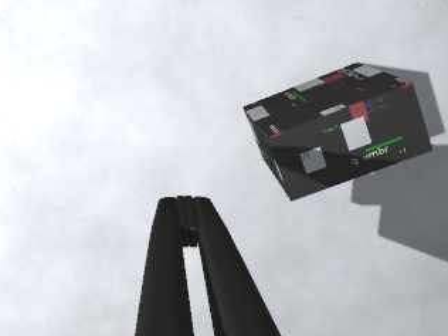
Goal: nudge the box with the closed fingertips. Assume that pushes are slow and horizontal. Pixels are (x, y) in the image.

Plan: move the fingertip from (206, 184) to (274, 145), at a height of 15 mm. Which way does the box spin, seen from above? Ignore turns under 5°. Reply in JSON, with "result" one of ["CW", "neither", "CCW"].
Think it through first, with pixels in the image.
In the image, it goes mostly right.
The center of mass is at (326, 126). Projected to the push's height, it's at (319, 120).
The push's line passes through the center of mass.
Pushing right, through the center of mass, slides it with almost no turn.
Answer: {"result": "neither"}
